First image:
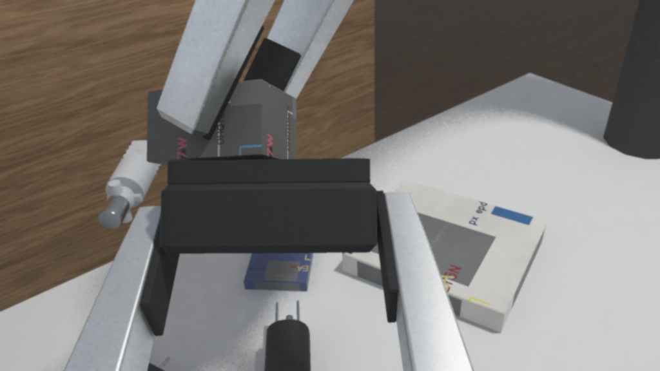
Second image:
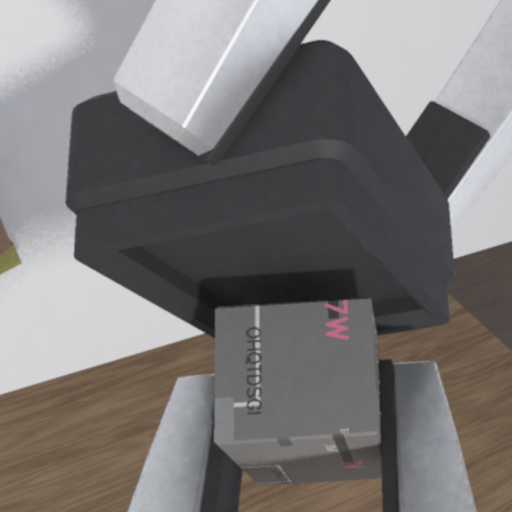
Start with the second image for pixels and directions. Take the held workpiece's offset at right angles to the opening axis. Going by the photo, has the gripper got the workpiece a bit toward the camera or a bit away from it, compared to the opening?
A bit away from the camera, 17 mm.
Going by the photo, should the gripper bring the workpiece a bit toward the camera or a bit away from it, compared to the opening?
A bit toward the camera, 17 mm.
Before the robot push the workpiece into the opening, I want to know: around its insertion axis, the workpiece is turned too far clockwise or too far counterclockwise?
Too far clockwise
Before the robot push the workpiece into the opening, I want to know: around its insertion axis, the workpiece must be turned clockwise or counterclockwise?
Counterclockwise
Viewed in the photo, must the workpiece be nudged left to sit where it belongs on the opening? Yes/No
Yes
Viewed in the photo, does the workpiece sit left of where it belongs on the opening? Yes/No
No
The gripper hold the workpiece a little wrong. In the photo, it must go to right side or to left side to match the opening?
Left side
